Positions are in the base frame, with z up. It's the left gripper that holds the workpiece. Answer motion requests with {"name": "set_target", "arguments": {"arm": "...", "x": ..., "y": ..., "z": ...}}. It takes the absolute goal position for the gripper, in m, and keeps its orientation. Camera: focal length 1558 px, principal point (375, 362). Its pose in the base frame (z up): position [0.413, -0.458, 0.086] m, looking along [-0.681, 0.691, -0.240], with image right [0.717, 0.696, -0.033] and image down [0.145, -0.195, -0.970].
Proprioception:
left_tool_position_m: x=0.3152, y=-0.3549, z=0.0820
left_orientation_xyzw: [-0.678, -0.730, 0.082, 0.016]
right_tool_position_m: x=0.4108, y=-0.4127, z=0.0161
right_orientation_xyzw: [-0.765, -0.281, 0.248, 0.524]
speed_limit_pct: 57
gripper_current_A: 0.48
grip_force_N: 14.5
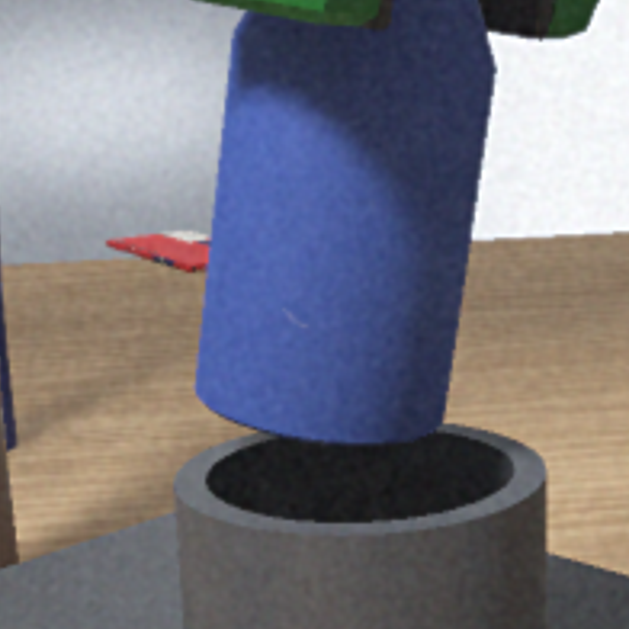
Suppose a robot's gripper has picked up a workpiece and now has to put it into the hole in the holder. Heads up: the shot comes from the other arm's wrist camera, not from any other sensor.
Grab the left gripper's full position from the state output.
x=0.3152, y=-0.3549, z=0.0820
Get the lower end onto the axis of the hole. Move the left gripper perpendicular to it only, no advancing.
{"name": "set_target", "arguments": {"arm": "left", "x": 0.3205, "y": -0.3550, "z": 0.0820}}
